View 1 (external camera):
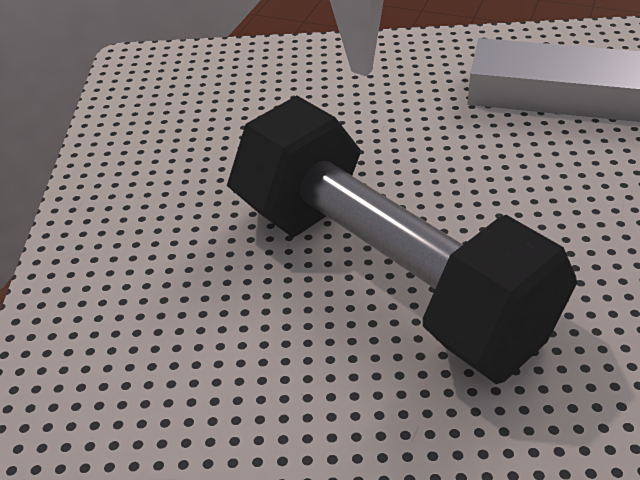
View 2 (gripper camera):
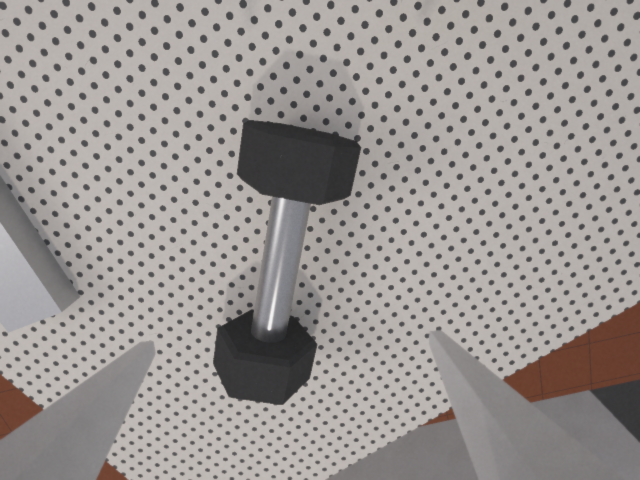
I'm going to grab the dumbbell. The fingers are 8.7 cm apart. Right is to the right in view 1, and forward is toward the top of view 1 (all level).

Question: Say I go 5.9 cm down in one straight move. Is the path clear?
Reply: Yes.
